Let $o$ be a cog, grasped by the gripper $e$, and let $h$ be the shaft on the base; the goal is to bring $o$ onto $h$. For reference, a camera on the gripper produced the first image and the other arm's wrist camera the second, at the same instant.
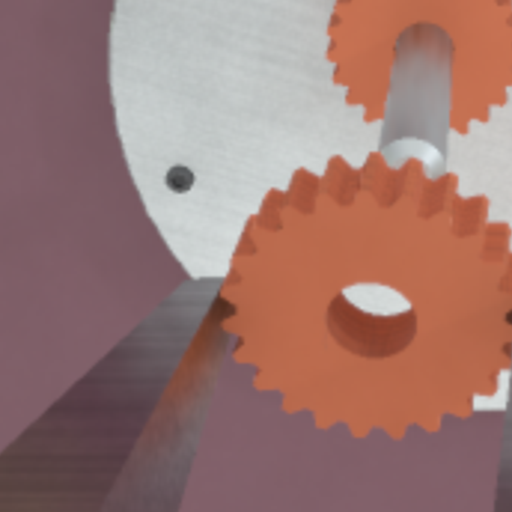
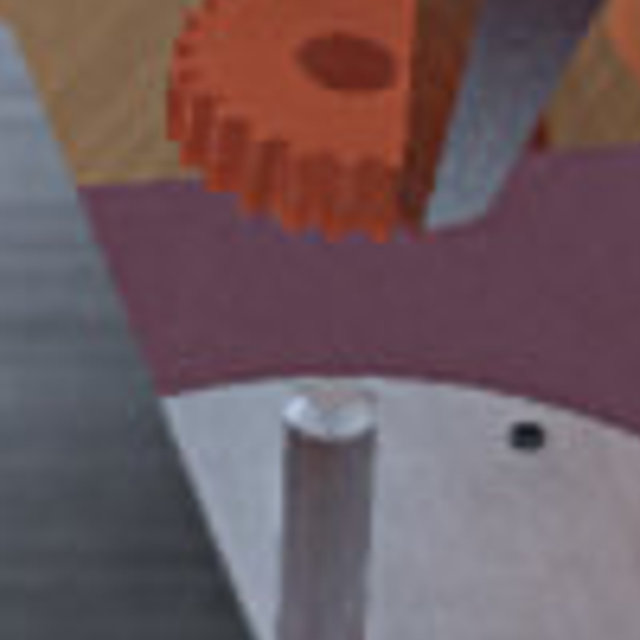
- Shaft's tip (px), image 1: (409, 176)
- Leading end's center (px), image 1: (381, 278)
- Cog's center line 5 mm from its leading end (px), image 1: (375, 306)
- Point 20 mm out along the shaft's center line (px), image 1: (401, 250)
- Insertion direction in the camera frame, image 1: [-0.07, -0.44, 0.90]
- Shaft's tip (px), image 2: (332, 394)
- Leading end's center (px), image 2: (334, 136)
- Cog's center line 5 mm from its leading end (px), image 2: (343, 88)
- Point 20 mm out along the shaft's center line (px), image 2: (340, 216)
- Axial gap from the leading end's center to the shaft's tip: 30 mm
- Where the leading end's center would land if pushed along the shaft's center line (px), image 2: (322, 407)
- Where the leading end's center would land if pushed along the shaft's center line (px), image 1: (397, 163)
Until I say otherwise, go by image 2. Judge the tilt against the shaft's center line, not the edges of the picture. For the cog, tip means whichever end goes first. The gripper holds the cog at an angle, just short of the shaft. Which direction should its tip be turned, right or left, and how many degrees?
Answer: Right, 7 degrees
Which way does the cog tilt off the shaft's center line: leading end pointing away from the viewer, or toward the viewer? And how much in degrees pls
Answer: 1° away
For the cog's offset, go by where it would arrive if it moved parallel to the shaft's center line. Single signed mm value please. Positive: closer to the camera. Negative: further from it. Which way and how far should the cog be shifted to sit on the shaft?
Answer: -2
